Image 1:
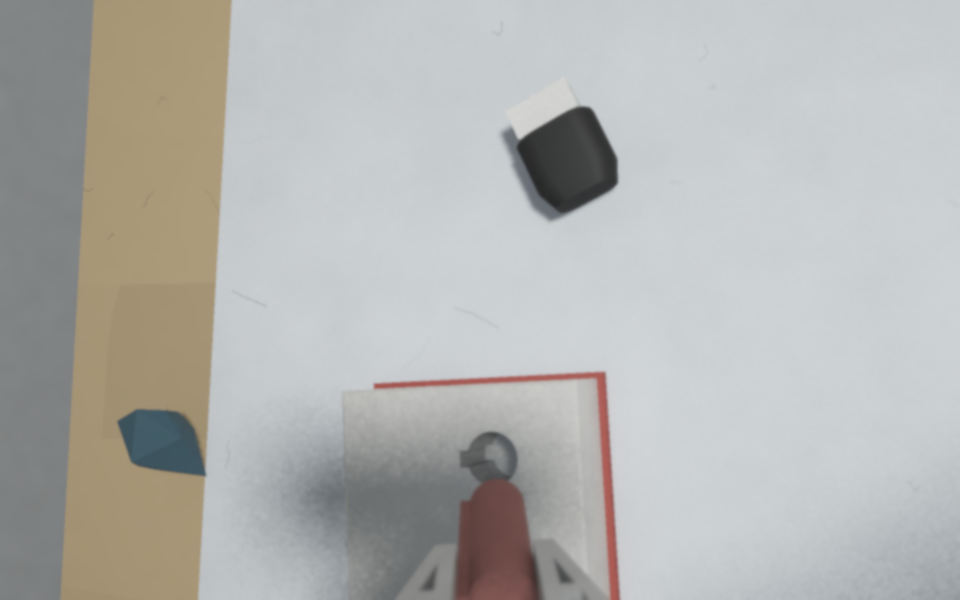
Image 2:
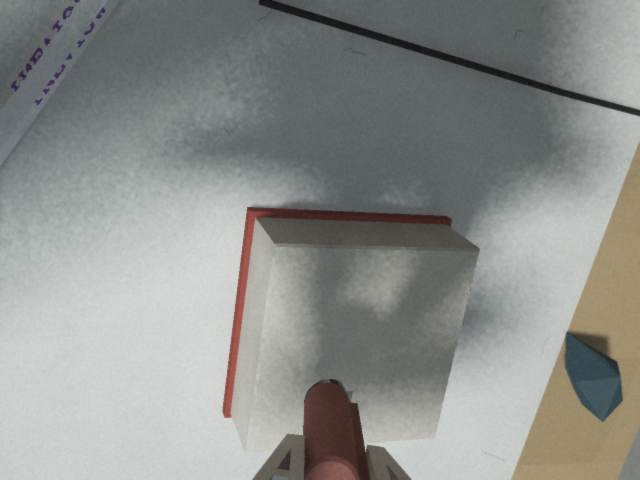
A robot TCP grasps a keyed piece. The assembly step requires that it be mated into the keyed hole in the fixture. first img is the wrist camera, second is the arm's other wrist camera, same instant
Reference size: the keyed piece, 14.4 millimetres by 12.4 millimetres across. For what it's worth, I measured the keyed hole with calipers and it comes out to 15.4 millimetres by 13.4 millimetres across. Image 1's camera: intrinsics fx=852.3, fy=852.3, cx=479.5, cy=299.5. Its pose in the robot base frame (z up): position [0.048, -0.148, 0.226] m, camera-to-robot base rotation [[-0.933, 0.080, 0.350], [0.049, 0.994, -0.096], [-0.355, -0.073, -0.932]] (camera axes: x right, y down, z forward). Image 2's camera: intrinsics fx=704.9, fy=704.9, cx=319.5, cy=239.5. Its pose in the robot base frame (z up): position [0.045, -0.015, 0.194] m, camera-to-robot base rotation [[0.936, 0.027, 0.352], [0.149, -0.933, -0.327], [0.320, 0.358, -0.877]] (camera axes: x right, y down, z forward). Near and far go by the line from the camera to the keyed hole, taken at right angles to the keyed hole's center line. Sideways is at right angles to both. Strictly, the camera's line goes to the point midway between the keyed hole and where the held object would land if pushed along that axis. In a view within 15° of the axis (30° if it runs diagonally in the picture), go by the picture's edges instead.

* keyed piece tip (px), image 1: (497, 504)
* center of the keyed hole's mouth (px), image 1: (492, 458)
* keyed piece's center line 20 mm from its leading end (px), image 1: (499, 539)
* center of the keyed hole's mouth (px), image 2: (325, 398)
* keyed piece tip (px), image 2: (326, 403)
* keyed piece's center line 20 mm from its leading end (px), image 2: (328, 432)
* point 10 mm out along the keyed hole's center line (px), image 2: (336, 417)
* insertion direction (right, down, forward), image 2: [-0.32, -0.36, 0.88]
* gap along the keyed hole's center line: 15.7 mm
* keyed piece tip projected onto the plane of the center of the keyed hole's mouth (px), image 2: (309, 373)
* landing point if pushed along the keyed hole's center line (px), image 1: (518, 494)

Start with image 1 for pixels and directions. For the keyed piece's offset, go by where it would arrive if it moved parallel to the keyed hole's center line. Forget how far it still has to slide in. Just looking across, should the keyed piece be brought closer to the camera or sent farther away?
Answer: farther away

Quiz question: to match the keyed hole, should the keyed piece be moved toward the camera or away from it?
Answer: Away from it

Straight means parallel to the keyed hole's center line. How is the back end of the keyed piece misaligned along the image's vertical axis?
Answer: Tilted down

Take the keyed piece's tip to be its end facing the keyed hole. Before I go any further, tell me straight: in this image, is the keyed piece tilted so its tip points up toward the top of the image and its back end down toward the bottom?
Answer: Yes

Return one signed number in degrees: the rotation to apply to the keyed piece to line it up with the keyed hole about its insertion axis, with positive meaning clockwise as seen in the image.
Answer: -2

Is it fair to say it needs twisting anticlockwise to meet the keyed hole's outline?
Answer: Yes

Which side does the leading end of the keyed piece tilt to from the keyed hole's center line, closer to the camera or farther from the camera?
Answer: farther

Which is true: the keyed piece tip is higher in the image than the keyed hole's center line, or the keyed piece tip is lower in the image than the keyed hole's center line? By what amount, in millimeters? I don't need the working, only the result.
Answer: 10.3 mm lower

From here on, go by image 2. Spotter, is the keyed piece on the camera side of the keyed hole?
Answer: Yes

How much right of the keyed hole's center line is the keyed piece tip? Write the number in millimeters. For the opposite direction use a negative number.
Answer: -0.4

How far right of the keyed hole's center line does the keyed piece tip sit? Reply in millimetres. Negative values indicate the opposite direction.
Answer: -0.4
